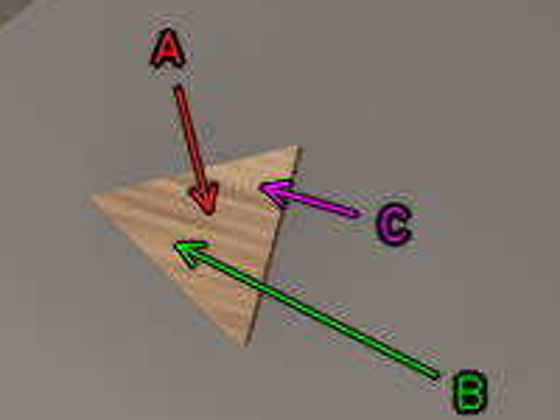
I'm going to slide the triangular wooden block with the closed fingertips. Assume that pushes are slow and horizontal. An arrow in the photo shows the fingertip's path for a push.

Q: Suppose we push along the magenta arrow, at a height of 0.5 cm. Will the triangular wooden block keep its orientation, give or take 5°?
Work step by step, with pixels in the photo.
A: The push goes from (355, 214) to (264, 187).
In the photo, it goes mostly left.
The center of mass is at (215, 230). Projected to the push's height, it's at (219, 229).
The push's line passes above the center of mass.
Pushing left, above the center of mass, turns it counterclockwise.
Answer: No.
